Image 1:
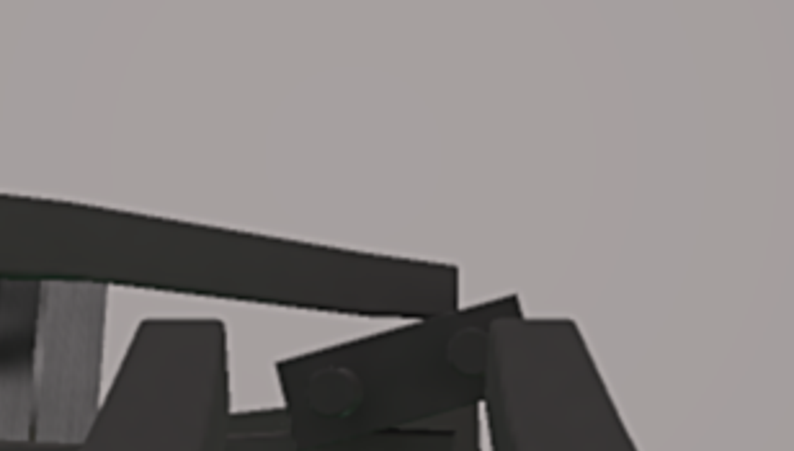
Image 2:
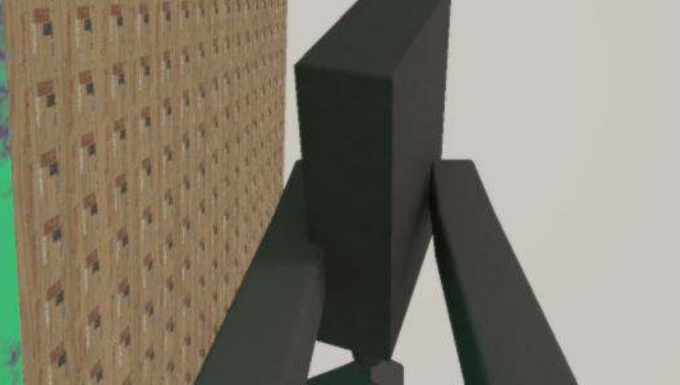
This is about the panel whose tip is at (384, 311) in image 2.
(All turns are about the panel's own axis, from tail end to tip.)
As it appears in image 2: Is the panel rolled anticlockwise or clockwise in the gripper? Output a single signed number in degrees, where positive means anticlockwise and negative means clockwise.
-17.5
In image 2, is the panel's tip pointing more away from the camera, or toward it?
away
